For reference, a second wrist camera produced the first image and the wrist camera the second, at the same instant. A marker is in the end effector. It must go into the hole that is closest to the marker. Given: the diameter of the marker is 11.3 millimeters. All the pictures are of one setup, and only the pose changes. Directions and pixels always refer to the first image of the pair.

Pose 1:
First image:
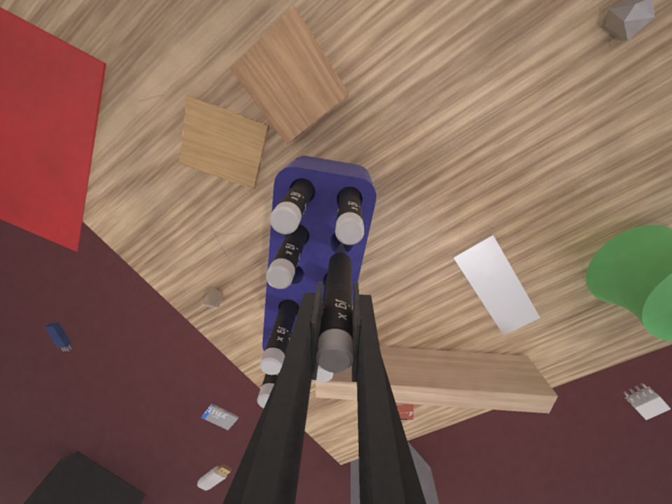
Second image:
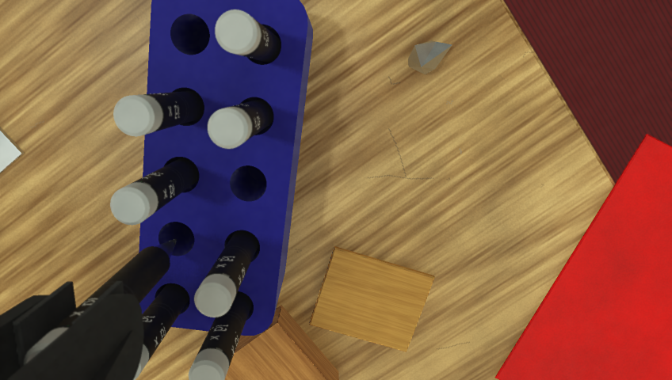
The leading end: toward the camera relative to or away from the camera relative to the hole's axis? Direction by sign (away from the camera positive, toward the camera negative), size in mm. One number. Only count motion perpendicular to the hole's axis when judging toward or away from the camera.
0

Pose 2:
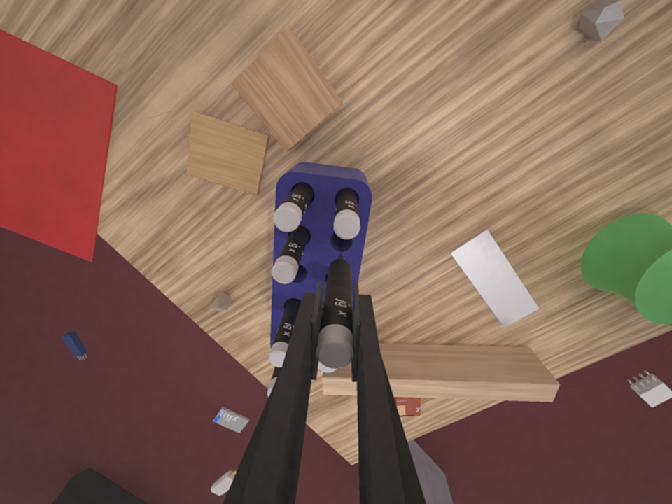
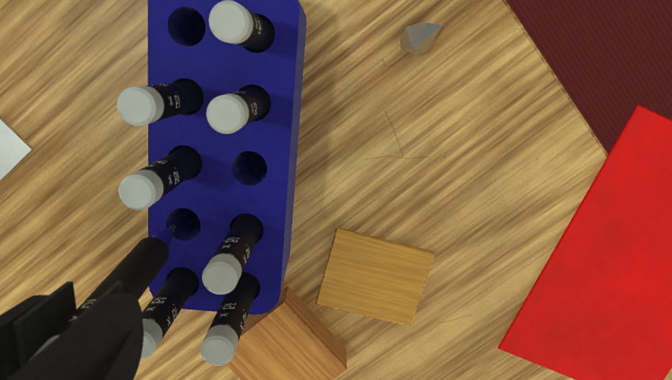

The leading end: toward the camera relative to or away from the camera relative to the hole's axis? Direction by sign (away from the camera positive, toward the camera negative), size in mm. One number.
+3

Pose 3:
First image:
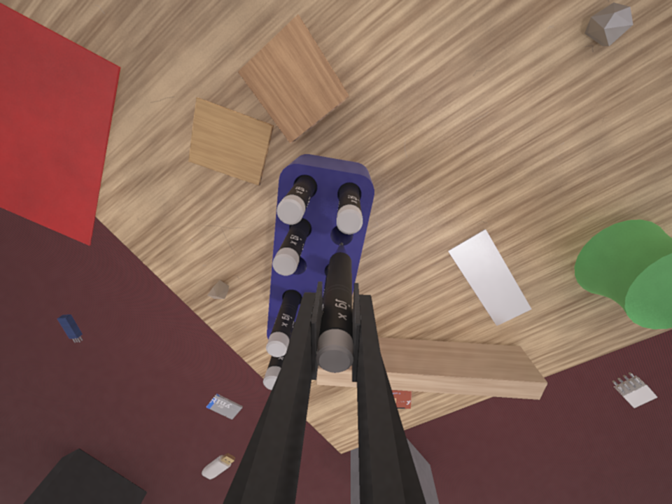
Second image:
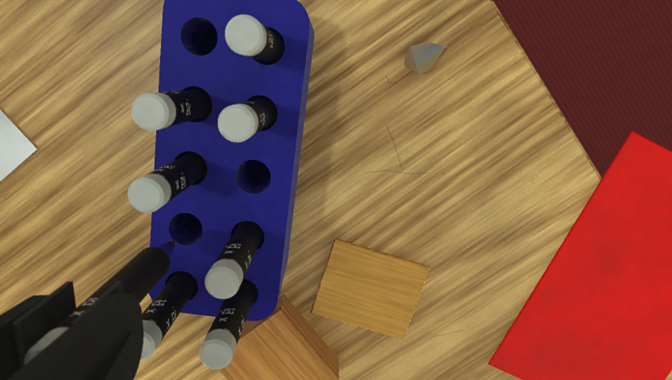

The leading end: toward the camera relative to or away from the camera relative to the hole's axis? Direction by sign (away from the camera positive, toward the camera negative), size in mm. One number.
-1

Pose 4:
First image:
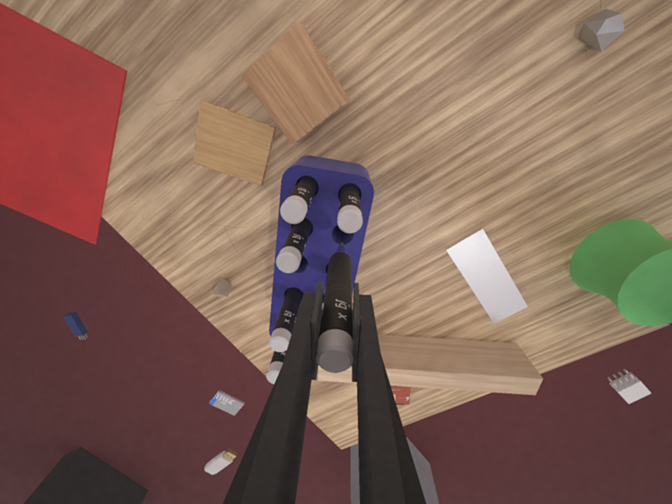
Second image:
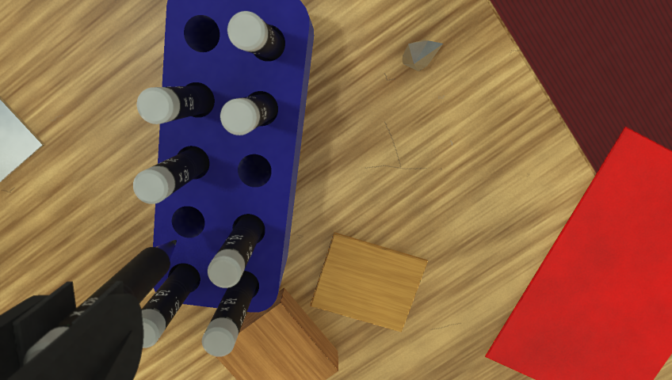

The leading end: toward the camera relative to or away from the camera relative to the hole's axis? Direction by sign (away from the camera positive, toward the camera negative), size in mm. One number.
-2
